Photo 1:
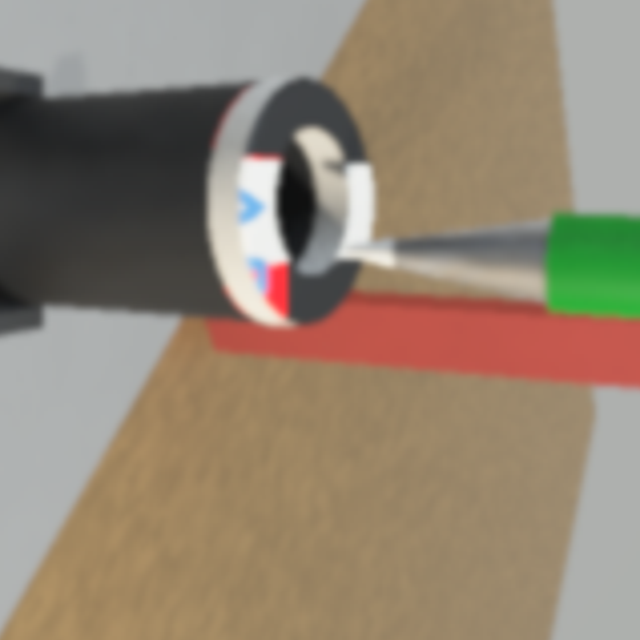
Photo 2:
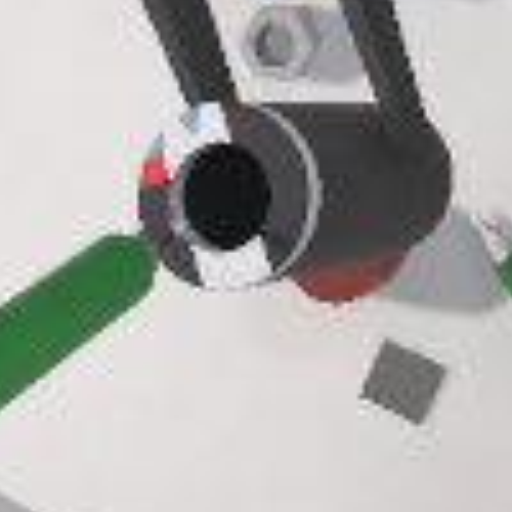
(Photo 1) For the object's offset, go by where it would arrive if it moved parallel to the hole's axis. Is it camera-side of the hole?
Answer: No.

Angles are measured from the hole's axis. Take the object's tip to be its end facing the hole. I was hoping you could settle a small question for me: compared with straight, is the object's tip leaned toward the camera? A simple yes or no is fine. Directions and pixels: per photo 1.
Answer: Yes

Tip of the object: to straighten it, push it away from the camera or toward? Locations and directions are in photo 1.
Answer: Away

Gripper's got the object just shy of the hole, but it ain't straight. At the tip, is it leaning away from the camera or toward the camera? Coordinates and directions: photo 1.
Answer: Toward

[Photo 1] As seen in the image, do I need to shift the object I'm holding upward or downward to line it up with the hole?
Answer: upward

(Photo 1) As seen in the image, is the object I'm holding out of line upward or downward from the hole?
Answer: downward

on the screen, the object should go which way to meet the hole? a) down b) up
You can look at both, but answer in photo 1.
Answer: b

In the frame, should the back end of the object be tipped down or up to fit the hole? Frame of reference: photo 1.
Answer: up
